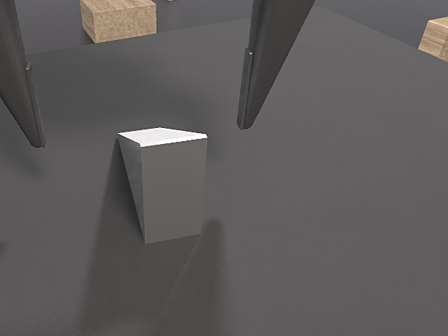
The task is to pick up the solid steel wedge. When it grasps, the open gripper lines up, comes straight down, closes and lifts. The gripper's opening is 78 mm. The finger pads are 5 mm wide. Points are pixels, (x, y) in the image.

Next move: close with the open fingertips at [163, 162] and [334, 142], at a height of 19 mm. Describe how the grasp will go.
A finger hits the solid steel wedge on the way in.
